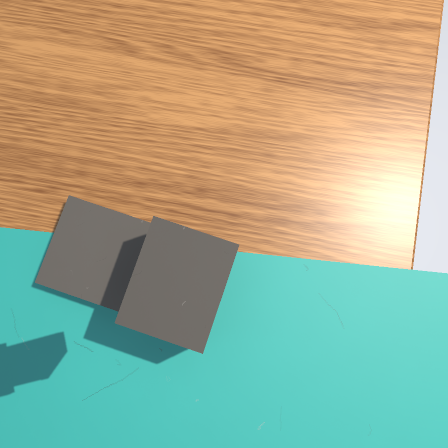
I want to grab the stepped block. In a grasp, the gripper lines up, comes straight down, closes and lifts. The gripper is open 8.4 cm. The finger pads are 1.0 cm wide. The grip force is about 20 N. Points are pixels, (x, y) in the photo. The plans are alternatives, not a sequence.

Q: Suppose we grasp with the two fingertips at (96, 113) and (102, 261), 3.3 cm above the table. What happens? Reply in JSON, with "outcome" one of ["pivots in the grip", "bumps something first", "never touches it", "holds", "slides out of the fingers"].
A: {"outcome": "never touches it"}

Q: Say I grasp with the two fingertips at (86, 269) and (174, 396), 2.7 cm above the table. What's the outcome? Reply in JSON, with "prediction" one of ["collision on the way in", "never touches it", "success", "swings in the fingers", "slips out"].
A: {"prediction": "slips out"}
